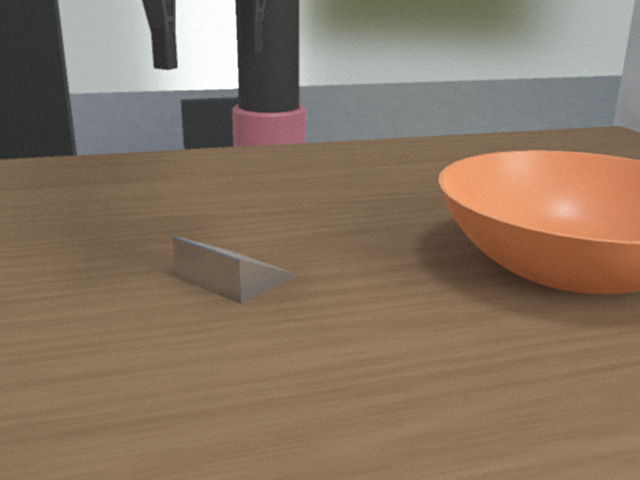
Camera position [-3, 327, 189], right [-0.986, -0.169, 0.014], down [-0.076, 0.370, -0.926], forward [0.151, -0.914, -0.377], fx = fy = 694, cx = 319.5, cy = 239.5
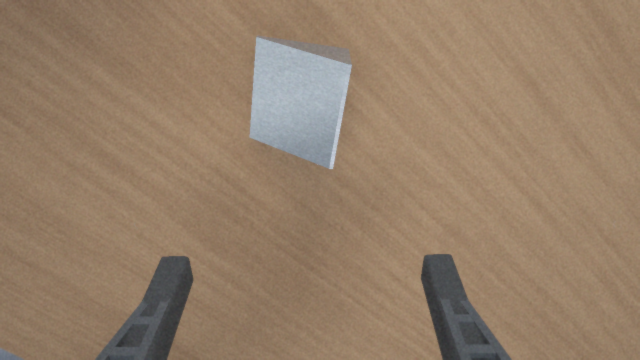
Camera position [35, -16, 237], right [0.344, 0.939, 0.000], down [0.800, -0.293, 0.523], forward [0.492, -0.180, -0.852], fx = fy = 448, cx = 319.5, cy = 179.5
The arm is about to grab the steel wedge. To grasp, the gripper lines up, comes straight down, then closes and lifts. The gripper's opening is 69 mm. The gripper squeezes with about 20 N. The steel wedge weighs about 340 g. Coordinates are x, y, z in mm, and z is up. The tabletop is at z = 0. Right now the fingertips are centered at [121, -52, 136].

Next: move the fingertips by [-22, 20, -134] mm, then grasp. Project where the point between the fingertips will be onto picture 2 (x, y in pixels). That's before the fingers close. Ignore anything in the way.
[333, 51]

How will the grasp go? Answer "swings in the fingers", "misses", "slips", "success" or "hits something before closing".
hits something before closing
